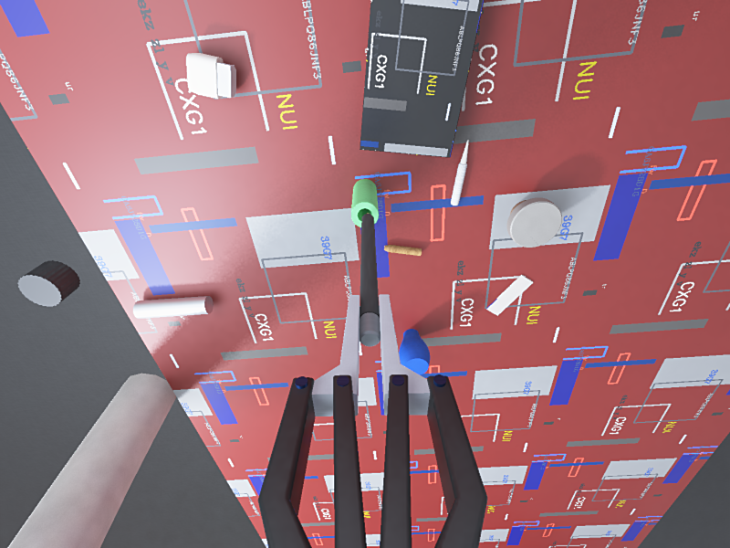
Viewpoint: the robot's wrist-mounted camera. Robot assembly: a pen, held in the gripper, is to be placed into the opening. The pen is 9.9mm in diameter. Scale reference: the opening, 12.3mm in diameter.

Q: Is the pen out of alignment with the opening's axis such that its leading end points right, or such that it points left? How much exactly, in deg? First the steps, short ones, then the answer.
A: Leading end at (367, 213)
50 mm back along its center line: (368, 241)
If it were straight, that would be at (368, 241)
The difference has a component of 0.0 px right
At about 1.45 px/mm, that's 0.0 / 1.45 = 0.0 mm
Its back end leans asin(0.0 / 50) = 0° that way
Answer: 0°
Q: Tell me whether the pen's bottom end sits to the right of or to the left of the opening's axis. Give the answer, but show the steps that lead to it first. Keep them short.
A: Leading end at (367, 213), opening at (364, 215)
Gap along the axis ≈ 1.9 mm
Pushed straight in, it lands at (367, 212)
Its miss has a component of 3.0 px right
Scale that way ≈ 1.22 px/mm
Offset = 3.0 / 1.22 = 2.5 mm
Answer: Right
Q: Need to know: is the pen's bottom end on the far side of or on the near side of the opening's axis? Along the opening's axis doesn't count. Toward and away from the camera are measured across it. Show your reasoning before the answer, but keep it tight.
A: Leading end at (367, 213), opening at (364, 215)
Gap along the axis ≈ 1.9 mm
Pushed straight in, it lands at (367, 212)
Its miss has a component of 2.9 px to the near side
Scale that way ≈ 1.14 px/mm
Offset = 2.9 / 1.14 = 2.5 mm
Answer: Near side
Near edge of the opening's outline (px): (364, 208)
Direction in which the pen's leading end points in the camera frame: [0.00, -0.54, 0.84]
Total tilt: 0°
